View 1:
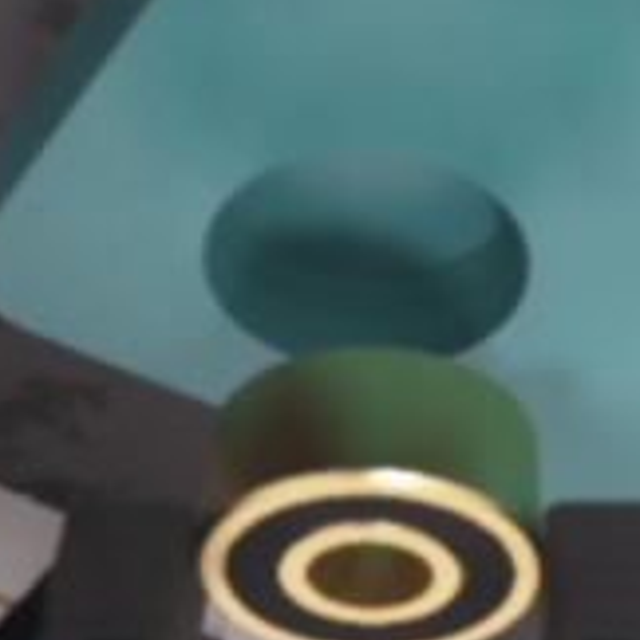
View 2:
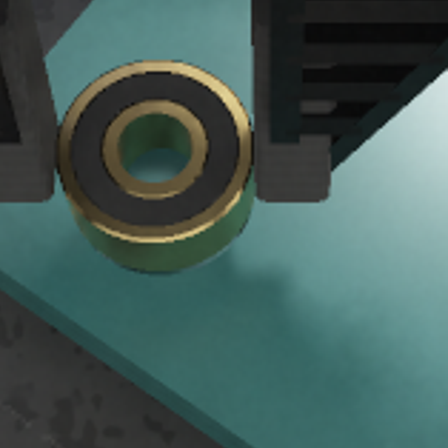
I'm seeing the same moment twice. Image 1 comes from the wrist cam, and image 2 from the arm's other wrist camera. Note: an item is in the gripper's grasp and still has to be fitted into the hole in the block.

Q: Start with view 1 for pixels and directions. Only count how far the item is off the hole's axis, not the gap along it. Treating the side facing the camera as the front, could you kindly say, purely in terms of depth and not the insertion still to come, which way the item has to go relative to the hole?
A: Toward the front

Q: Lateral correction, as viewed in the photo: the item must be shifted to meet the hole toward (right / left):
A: Left

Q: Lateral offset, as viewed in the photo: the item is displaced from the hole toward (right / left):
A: Right

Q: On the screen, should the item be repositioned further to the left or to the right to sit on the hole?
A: It should be repositioned further to the left.
